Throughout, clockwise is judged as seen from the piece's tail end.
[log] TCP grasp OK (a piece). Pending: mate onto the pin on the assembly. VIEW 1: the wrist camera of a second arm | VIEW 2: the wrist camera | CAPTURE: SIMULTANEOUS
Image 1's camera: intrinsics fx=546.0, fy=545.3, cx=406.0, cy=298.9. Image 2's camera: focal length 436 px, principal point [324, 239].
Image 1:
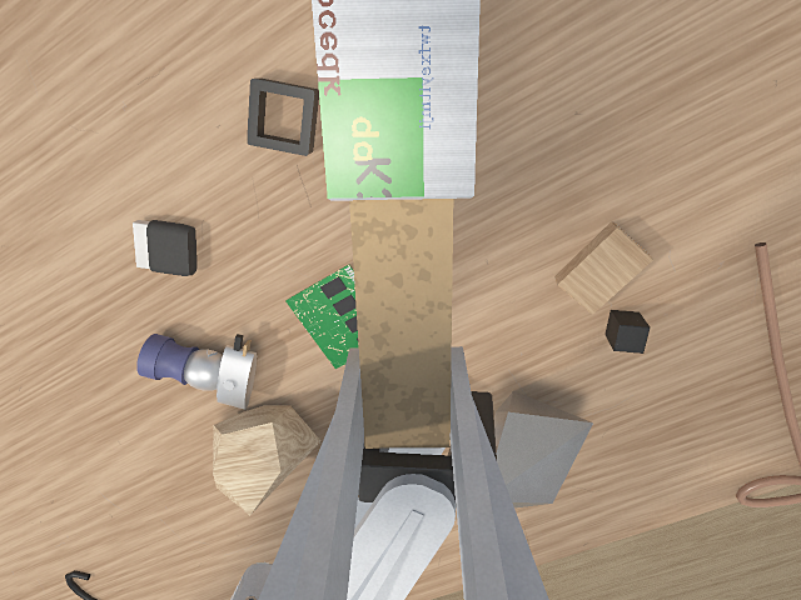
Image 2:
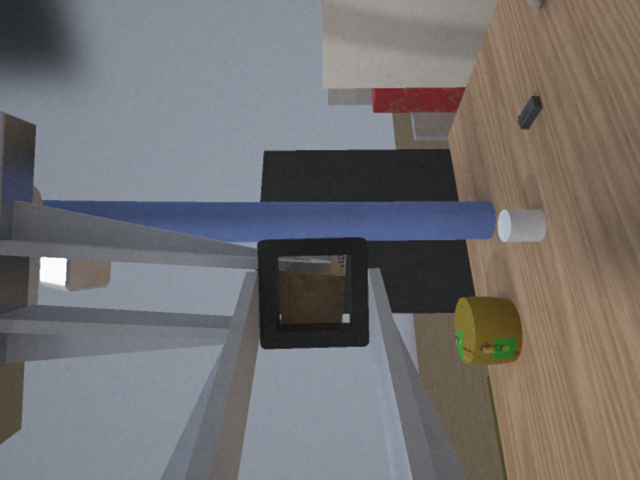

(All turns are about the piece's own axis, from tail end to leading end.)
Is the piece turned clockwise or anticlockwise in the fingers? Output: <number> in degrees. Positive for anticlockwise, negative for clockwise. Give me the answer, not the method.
0.0
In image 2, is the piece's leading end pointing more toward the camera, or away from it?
Away
